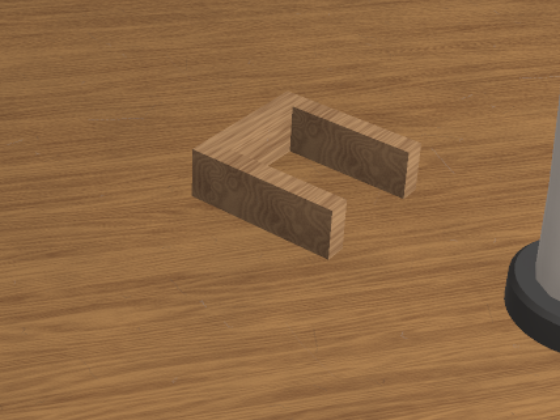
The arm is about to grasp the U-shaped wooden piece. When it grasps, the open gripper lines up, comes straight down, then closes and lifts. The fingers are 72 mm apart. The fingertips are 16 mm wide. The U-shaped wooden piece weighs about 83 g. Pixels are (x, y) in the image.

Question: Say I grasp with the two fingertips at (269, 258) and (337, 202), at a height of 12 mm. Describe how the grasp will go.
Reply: It's held firmly, and lifts cleanly.
